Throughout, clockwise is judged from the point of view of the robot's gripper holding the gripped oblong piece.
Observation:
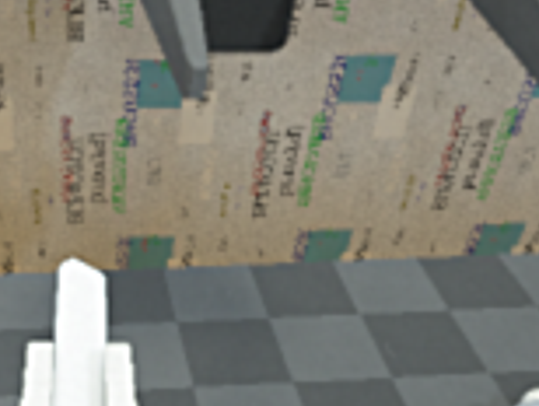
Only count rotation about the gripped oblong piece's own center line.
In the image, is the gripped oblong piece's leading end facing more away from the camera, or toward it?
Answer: Away
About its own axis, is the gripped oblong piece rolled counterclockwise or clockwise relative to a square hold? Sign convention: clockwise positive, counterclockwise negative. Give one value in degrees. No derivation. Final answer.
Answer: 31
